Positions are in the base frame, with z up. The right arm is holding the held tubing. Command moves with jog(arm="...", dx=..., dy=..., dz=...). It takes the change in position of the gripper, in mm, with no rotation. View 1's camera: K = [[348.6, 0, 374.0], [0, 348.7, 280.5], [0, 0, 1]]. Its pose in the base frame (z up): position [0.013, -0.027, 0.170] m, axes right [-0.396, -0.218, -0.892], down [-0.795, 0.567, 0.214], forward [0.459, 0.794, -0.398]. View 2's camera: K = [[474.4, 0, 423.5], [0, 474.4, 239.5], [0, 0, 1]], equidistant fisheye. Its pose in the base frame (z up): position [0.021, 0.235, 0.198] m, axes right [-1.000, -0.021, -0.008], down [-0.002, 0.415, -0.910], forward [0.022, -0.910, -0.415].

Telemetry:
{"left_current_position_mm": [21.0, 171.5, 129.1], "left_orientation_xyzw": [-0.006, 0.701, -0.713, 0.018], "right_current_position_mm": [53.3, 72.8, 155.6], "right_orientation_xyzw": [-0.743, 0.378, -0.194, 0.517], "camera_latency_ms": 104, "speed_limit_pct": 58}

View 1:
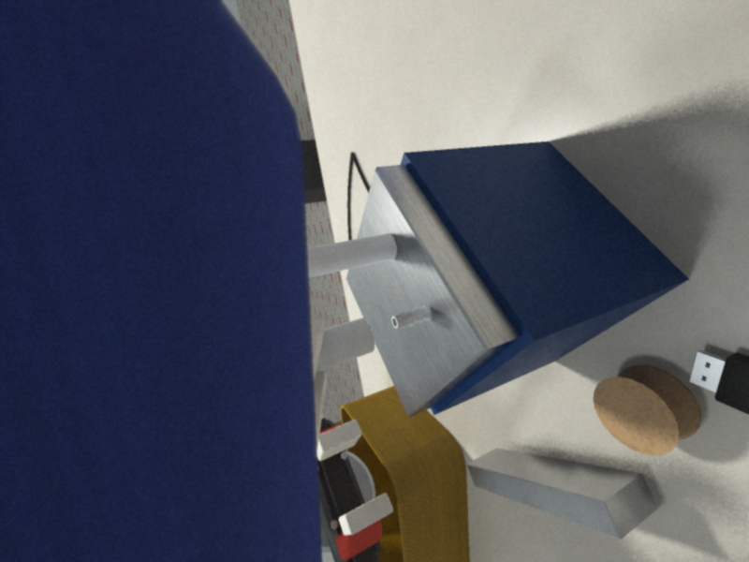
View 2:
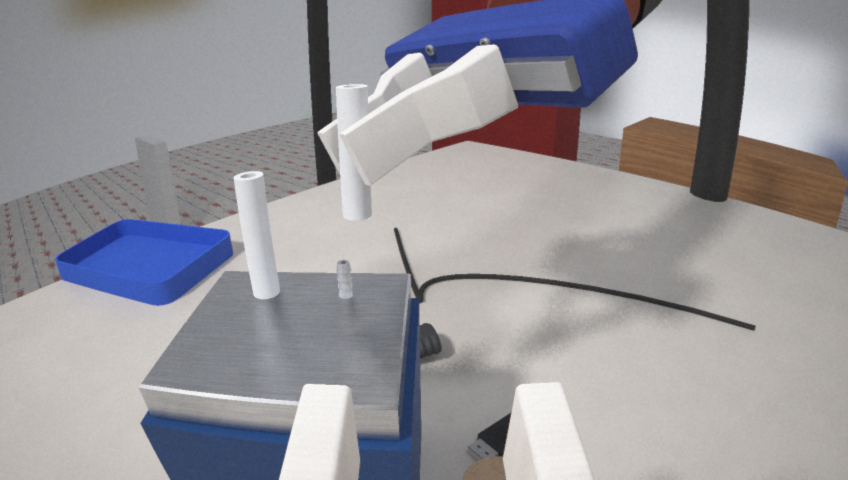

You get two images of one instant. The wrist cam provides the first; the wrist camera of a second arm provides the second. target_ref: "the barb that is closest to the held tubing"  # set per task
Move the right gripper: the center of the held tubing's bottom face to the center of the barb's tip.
jog(arm="right", dx=5.1, dy=9.5, dz=-15.1)
